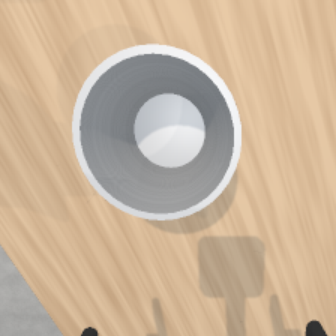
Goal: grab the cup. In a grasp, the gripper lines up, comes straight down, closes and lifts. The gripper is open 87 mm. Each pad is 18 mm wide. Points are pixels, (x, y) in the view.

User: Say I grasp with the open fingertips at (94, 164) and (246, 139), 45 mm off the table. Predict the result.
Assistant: It's held firmly, and lifts cleanly.
